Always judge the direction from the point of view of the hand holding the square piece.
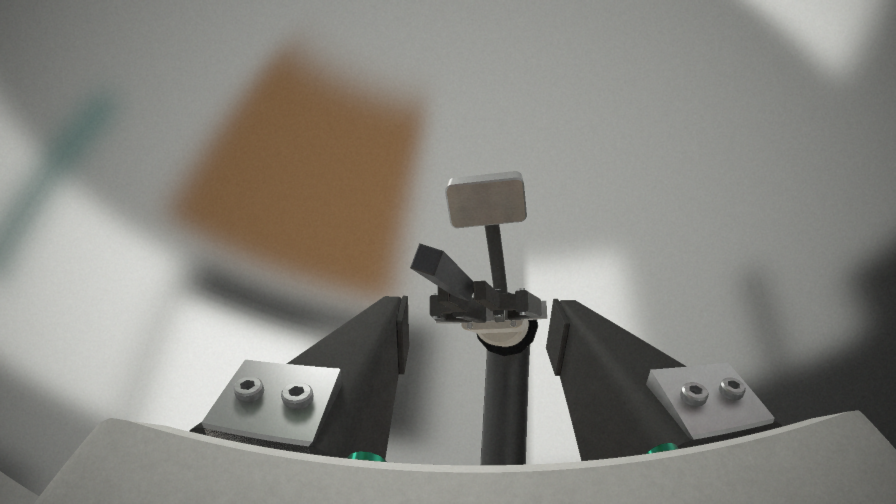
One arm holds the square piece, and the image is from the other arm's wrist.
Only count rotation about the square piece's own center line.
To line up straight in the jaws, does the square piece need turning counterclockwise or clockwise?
Clockwise
